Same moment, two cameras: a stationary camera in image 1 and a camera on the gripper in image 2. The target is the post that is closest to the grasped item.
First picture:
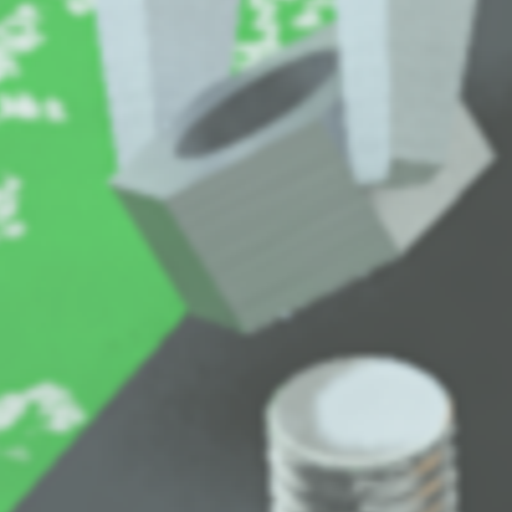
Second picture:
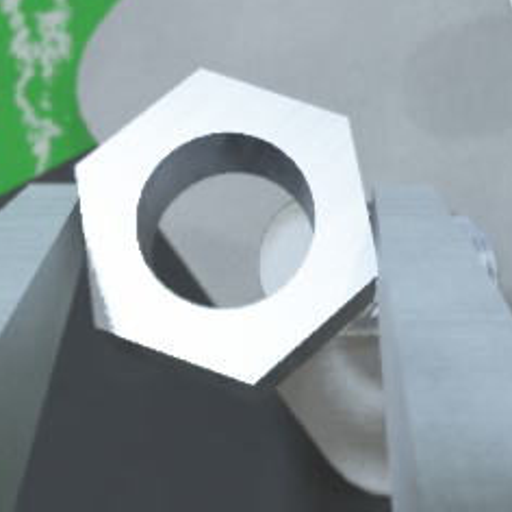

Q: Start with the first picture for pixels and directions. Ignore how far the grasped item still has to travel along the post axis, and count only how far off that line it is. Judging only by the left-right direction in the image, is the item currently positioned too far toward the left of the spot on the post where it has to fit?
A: Yes
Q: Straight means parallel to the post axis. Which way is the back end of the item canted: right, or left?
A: It's canted left.
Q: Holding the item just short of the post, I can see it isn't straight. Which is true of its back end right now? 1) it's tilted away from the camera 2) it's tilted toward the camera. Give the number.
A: 1
